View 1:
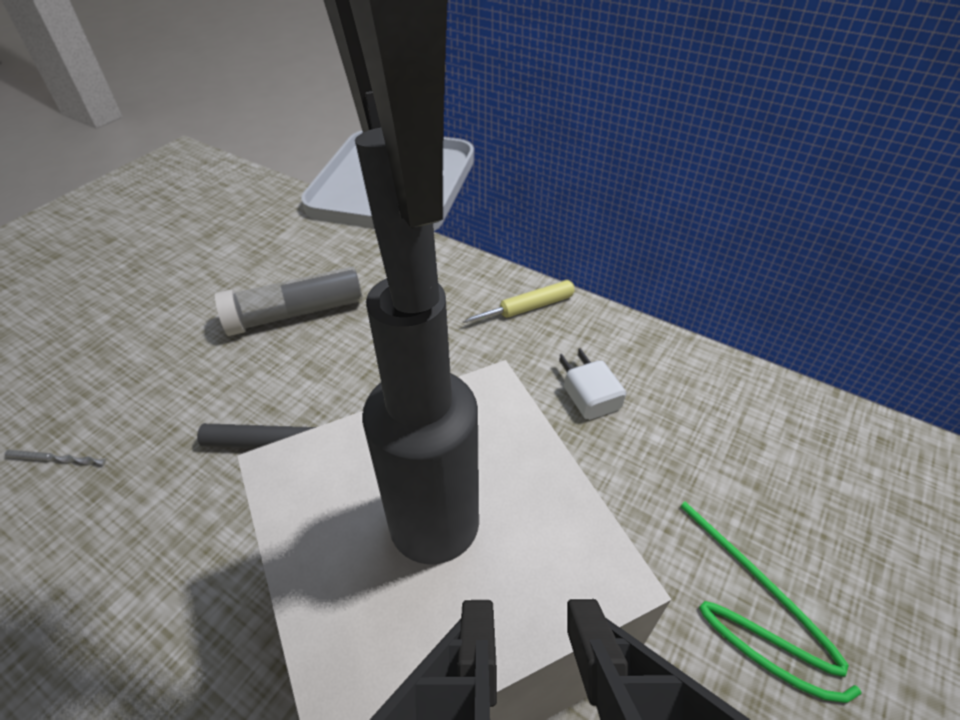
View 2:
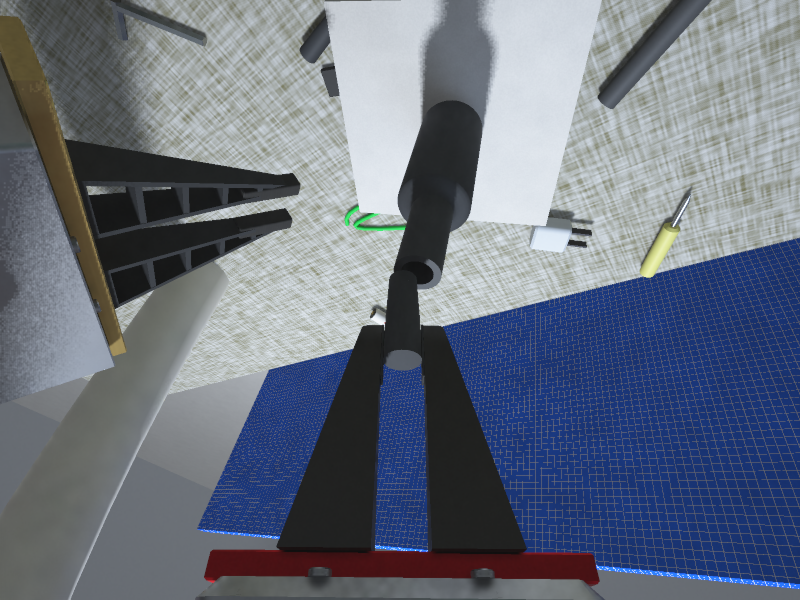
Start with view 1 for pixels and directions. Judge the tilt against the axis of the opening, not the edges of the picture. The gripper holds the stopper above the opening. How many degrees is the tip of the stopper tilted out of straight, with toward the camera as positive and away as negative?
+11°

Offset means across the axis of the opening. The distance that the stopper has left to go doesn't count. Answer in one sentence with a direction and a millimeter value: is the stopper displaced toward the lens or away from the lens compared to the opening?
It is displaced 4.4 mm toward the lens.

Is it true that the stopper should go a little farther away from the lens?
Yes

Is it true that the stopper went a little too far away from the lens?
No

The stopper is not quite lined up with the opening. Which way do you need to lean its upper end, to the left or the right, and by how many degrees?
To the right, 3°

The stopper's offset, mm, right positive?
2.2 mm

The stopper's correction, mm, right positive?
-2.2 mm
